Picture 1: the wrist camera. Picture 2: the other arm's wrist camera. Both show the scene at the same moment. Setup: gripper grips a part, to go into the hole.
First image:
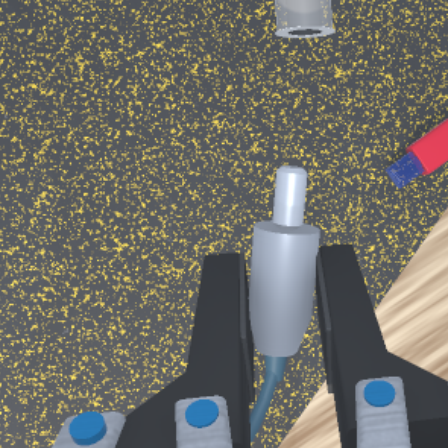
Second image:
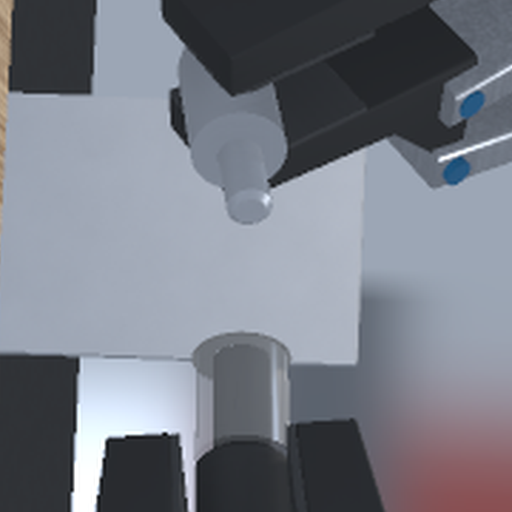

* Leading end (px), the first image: [292, 167]
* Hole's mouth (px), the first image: [305, 32]
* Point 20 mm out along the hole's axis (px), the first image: [313, 146]
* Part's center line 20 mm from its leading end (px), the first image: [283, 274]
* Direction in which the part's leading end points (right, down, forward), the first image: [0.12, -0.97, -0.23]
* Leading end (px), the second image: [250, 211]
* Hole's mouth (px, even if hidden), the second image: [241, 359]
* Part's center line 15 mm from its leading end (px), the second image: [235, 131]
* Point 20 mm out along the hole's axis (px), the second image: [239, 212]
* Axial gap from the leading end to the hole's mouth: 23.4 mm
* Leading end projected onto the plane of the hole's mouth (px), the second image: [254, 379]
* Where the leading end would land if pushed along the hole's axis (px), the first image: [281, 31]
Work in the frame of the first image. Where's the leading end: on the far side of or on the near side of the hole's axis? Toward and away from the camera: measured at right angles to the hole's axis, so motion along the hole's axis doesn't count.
Near side
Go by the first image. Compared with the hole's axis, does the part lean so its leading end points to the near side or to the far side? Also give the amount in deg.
6° to the near side
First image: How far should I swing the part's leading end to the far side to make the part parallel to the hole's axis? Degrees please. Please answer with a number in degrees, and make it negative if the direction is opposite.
+6
